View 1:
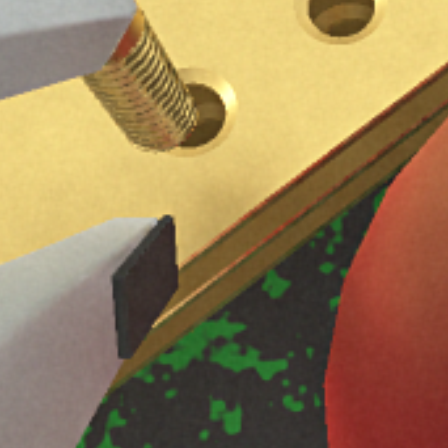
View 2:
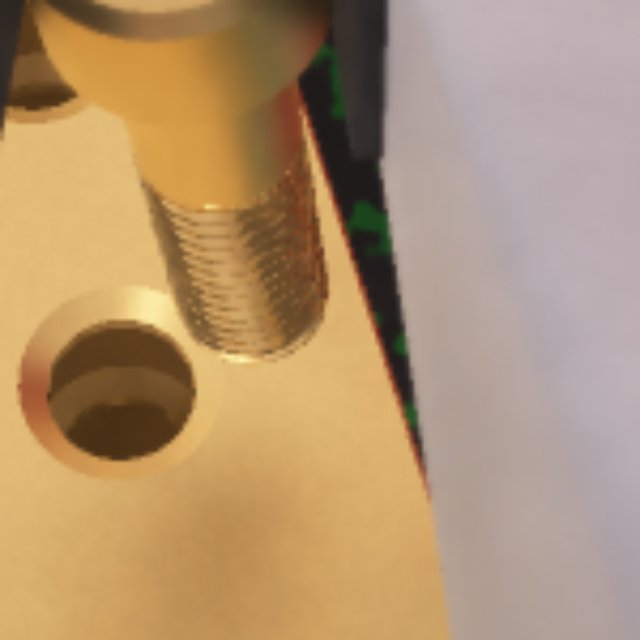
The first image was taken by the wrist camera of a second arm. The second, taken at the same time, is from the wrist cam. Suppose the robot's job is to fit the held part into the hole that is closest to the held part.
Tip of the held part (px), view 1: (161, 120)
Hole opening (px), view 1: (188, 111)
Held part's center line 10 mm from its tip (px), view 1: (135, 81)
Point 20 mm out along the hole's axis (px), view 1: (151, 53)
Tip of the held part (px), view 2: (253, 294)
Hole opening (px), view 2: (121, 380)
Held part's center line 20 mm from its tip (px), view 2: (219, 143)
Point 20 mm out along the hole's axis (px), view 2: (116, 252)
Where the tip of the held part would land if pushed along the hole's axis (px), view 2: (245, 411)
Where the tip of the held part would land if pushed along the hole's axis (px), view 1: (195, 167)
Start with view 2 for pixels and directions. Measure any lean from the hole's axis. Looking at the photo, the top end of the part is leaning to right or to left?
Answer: left
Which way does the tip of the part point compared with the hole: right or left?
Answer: Right
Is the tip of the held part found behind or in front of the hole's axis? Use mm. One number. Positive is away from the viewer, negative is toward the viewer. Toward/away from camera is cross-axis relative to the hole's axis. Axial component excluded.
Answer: -2.1
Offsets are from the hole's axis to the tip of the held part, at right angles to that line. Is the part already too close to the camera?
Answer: Yes
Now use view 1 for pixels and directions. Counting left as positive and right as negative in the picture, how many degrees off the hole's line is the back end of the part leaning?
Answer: 3.2°
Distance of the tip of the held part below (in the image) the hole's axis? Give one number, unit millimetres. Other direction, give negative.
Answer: 8.8
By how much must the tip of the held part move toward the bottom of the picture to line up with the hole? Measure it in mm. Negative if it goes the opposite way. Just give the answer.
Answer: -8.8
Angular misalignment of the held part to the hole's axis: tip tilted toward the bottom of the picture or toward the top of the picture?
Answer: Down
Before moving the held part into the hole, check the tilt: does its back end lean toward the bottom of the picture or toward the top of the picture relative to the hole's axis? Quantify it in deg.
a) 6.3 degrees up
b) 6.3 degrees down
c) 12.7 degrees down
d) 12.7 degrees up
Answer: a
